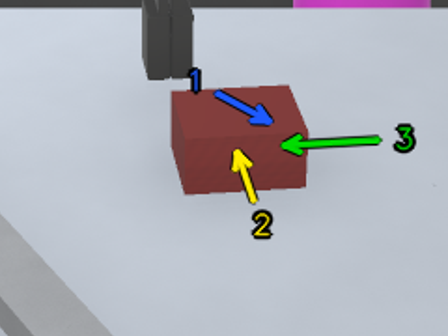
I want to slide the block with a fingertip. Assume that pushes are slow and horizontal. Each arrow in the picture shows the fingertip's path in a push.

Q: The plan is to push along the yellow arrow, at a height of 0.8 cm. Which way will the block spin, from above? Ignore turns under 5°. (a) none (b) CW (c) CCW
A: a
